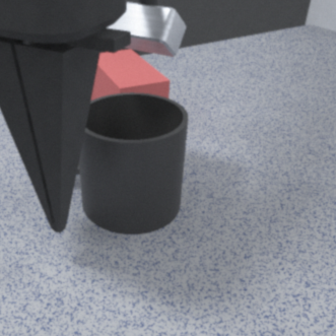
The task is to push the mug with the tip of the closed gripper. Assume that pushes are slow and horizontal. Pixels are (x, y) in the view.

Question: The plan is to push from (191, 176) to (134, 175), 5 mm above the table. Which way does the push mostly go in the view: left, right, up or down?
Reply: left

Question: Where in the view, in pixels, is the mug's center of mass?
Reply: (124, 166)

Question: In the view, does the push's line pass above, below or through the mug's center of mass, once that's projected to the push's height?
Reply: Above it

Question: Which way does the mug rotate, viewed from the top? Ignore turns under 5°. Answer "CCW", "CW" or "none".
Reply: CCW
